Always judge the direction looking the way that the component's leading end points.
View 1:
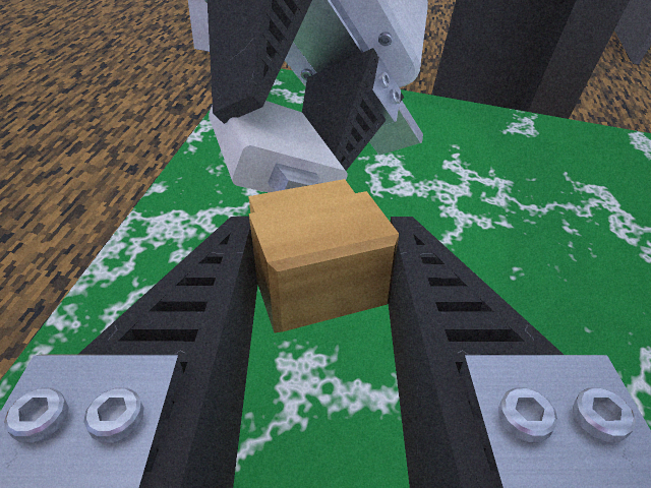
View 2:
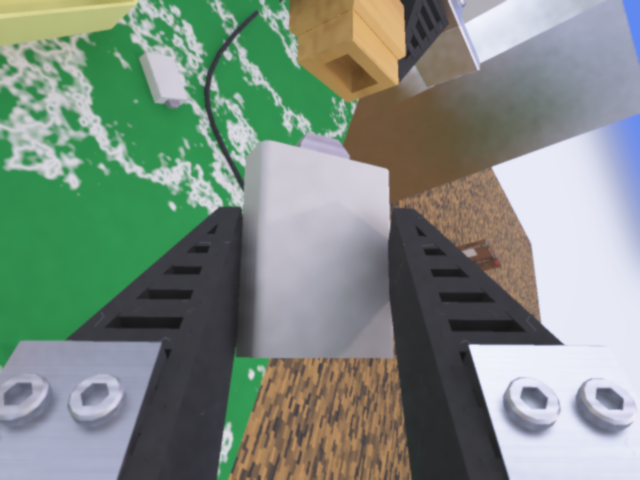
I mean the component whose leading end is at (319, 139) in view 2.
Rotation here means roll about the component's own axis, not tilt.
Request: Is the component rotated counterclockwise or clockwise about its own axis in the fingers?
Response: Clockwise
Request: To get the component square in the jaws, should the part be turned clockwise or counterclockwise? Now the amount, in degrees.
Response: Counterclockwise, 28°
